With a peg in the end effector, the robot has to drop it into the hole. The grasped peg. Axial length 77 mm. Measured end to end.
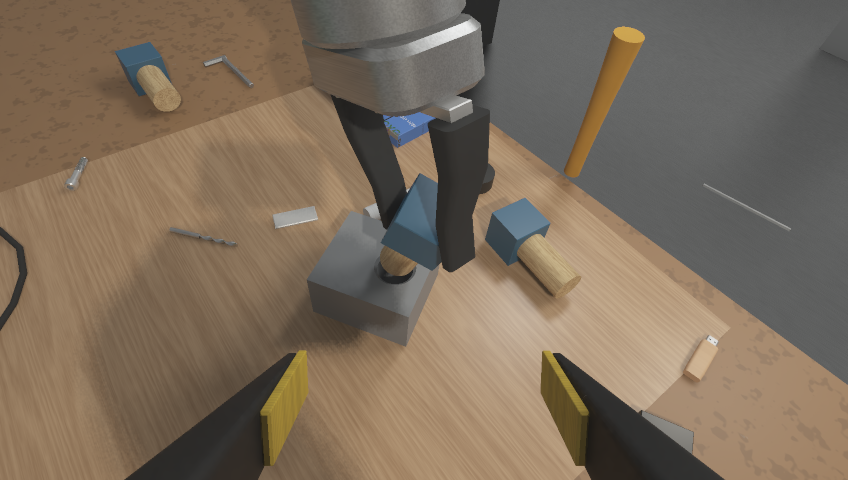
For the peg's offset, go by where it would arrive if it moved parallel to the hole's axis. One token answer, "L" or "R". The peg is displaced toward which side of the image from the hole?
R
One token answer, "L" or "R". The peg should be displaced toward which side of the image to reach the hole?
L
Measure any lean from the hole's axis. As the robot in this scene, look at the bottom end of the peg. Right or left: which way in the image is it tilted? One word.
left
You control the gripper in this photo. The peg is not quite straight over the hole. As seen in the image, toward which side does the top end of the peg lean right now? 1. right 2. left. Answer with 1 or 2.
1
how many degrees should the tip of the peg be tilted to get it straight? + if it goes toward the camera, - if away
+16°
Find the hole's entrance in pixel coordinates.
(395, 267)
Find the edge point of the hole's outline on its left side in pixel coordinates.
(377, 266)
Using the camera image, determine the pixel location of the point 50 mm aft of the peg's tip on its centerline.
(420, 230)
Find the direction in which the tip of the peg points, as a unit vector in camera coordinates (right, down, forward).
[-0.31, 0.35, 0.88]
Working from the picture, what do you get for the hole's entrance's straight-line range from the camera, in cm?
33.2 cm
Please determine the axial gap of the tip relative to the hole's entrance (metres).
0.009 m
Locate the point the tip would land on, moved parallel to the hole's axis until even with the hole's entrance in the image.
(397, 266)
